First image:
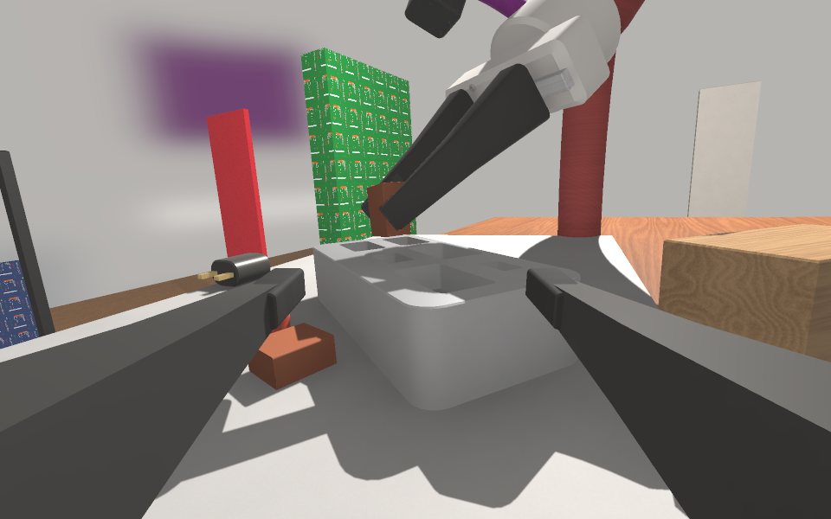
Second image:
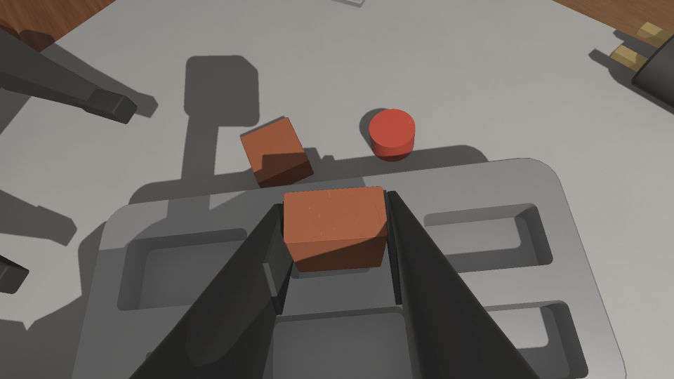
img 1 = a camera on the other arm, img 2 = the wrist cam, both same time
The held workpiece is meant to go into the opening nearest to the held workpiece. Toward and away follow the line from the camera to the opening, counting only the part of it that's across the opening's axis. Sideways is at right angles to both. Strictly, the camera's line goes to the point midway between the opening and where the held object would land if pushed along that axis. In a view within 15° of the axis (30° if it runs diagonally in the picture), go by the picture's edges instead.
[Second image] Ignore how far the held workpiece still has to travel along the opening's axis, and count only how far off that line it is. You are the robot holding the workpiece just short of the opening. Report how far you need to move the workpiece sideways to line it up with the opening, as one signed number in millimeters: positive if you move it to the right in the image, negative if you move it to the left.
-3.9 mm
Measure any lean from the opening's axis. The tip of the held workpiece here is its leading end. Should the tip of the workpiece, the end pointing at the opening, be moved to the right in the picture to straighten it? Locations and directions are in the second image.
Yes
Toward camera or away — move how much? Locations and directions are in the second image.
4.1 mm away from the camera.
